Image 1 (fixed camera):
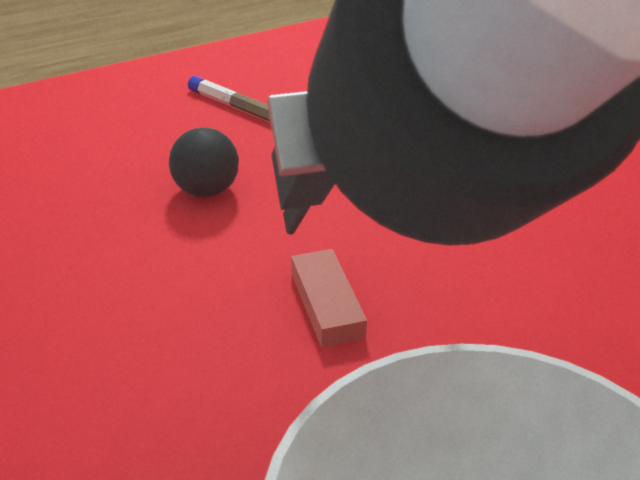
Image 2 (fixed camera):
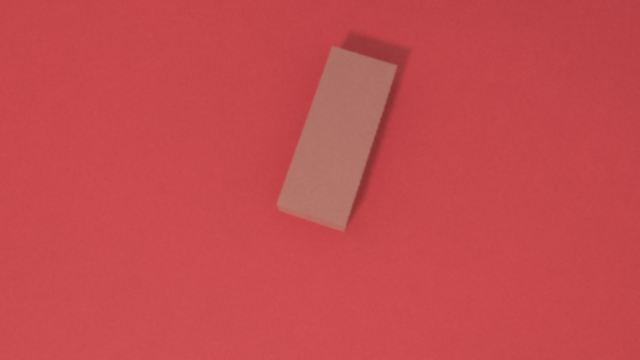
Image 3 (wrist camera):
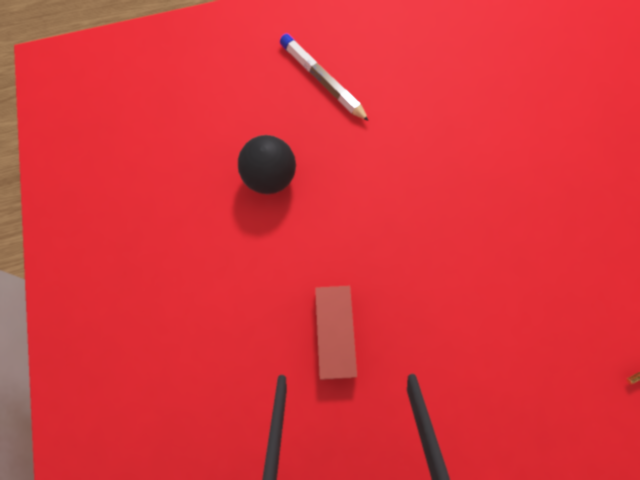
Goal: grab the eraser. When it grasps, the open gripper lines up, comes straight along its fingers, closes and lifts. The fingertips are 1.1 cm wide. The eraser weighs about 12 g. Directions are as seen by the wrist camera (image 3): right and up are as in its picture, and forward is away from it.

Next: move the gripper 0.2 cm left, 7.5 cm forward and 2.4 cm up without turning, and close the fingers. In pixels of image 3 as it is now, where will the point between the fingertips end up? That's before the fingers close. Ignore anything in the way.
(336, 302)

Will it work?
No.

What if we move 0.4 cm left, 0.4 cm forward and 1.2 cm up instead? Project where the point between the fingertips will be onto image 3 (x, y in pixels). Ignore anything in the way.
(337, 352)

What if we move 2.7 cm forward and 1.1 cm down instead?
(343, 385)
